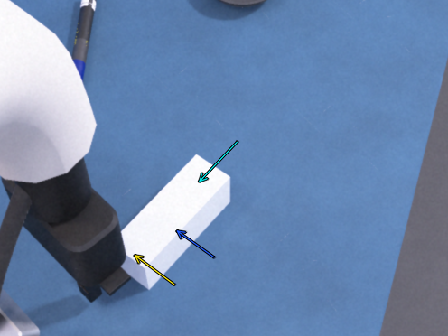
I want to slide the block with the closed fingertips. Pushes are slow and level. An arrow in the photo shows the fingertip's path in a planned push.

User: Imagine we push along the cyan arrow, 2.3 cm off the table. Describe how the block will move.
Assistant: It slides along with almost no turn.
